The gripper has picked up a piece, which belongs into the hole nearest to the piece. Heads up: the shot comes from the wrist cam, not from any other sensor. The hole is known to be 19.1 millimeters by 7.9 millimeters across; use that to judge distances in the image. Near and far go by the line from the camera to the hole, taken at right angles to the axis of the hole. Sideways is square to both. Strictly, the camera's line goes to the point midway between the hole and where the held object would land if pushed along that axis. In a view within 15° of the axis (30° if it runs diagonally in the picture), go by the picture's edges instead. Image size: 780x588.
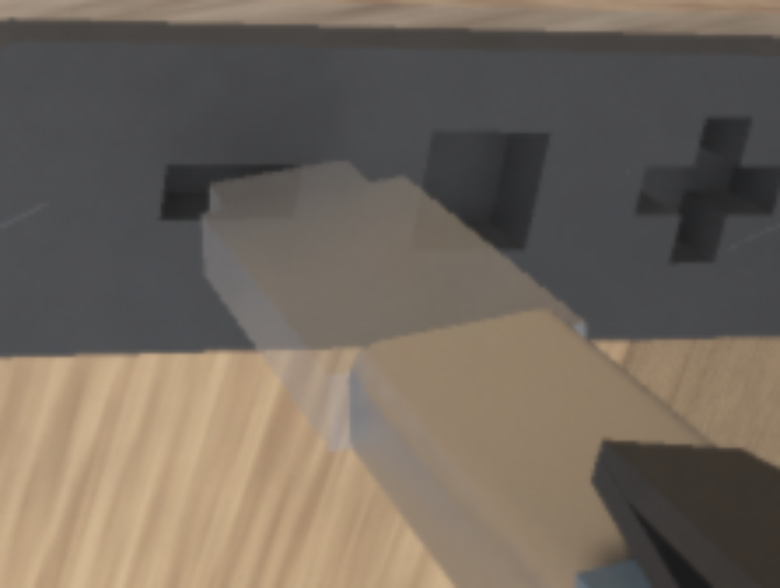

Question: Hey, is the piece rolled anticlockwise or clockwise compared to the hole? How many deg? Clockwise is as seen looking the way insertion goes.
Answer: 10.7° anticlockwise
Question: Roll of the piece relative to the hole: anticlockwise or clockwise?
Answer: anticlockwise
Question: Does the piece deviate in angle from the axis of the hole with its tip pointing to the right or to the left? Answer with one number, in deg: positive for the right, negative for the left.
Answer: +0.1
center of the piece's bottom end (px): [276, 195]
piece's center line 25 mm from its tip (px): [371, 295]
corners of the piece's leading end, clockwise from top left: [210, 183], [339, 160], [340, 207], [212, 231]
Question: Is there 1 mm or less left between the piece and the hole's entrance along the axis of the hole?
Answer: no
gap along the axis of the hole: 6.2 mm
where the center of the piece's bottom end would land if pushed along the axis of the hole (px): [257, 175]
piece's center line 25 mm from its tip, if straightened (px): [372, 295]
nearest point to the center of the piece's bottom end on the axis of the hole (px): [249, 213]
